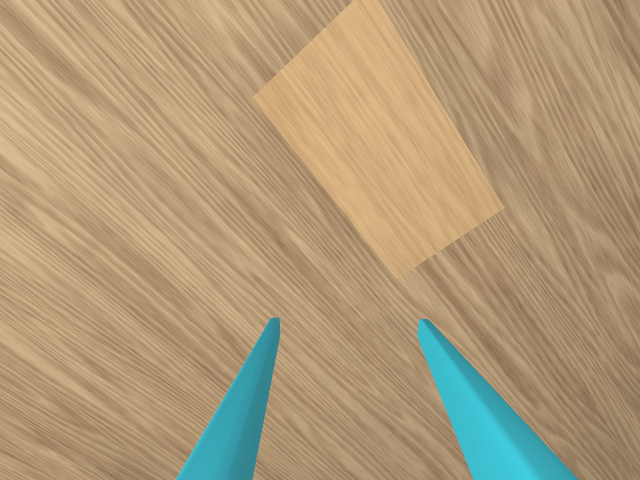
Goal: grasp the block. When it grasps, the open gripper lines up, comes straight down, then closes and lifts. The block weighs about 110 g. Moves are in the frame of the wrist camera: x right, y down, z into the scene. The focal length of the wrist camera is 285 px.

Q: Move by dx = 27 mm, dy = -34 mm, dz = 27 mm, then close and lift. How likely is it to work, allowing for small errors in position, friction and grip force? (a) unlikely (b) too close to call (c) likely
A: a

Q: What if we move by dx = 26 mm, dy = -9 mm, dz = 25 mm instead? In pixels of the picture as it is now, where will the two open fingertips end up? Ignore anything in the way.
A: [340, 291] and [453, 292]

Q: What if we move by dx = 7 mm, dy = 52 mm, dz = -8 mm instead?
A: [295, 472] and [444, 475]

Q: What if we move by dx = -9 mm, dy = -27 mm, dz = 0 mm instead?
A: [258, 259] and [396, 260]
